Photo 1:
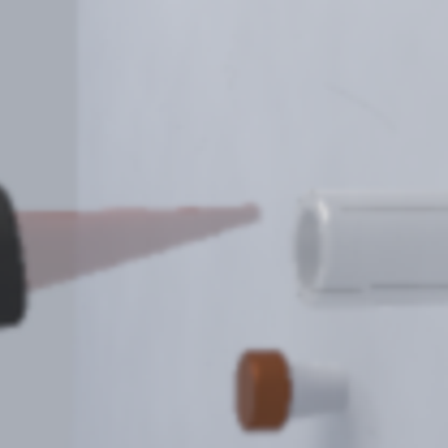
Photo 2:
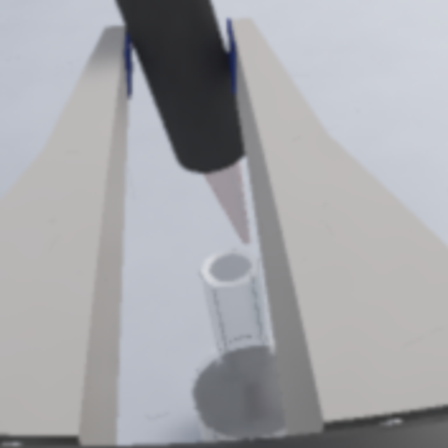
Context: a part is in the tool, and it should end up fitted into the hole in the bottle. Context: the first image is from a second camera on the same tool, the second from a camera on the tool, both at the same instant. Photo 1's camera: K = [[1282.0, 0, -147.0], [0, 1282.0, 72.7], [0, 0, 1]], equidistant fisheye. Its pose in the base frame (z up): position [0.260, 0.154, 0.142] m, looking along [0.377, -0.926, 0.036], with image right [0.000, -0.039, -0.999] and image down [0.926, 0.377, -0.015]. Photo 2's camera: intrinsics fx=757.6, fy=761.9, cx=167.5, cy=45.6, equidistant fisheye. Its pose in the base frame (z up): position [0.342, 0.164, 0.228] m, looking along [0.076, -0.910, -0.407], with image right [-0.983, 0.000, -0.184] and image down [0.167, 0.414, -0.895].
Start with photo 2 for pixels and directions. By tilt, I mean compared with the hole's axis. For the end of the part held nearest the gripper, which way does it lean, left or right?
left
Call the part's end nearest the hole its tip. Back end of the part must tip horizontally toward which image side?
Right
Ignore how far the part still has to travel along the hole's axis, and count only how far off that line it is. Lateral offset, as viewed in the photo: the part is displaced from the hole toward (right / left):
Right
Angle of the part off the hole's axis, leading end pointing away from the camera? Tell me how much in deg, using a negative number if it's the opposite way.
7
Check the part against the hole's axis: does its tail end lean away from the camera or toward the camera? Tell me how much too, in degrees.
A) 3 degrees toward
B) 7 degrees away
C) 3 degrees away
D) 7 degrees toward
D
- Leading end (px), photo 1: (258, 213)
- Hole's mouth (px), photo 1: (307, 249)
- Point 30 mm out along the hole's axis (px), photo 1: (108, 250)
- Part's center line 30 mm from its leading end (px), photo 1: (56, 246)
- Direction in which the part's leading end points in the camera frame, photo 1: [0.99, -0.14, 0.04]
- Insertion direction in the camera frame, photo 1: [1.00, 0.01, -0.04]
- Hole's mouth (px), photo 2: (229, 267)
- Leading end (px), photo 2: (246, 241)
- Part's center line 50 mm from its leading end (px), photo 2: (200, 106)
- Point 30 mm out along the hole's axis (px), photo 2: (214, 184)
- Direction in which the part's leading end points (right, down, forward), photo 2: [0.29, 0.81, 0.51]
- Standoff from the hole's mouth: 9 mm
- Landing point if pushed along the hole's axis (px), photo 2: (250, 264)
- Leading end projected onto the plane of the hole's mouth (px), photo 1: (313, 212)
